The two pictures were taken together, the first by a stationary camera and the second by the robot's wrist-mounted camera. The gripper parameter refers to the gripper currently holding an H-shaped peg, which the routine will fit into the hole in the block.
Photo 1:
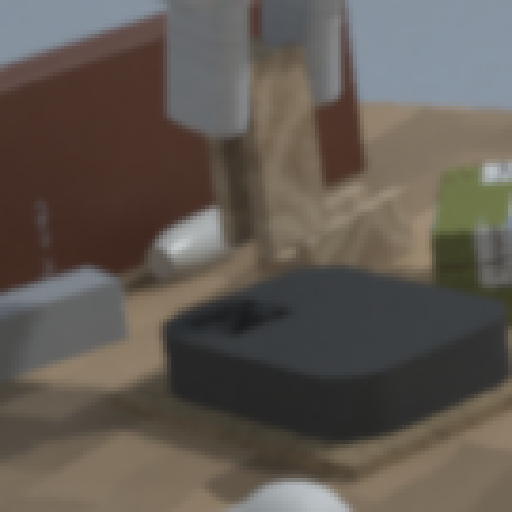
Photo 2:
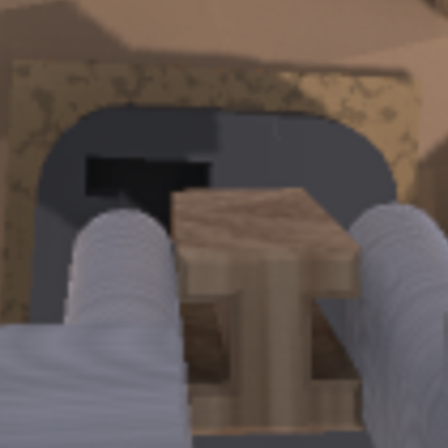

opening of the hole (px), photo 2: (146, 222)
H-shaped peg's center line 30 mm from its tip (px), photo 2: (261, 315)
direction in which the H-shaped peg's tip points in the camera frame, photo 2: [-0.02, 0.02, 1.00]
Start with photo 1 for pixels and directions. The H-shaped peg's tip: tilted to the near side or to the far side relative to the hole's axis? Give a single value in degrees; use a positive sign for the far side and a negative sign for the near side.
0
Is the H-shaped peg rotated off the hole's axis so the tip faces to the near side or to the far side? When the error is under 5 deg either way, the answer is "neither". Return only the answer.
neither
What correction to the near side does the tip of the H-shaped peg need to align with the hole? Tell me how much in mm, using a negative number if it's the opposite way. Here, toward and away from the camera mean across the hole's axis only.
+5.3
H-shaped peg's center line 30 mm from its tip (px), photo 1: (255, 96)
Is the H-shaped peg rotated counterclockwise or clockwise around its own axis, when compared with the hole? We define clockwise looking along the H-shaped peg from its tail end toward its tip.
counterclockwise
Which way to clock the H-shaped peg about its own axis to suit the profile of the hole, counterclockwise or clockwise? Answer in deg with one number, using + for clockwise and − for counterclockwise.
+4
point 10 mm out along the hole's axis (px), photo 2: (146, 235)
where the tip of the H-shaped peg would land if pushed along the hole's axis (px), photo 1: (285, 301)
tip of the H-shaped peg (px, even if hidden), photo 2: (238, 254)
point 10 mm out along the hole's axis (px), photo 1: (232, 270)
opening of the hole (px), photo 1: (239, 317)
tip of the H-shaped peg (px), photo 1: (276, 239)
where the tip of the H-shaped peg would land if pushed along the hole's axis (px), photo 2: (230, 234)
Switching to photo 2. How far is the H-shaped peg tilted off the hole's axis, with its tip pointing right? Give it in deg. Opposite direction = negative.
+1
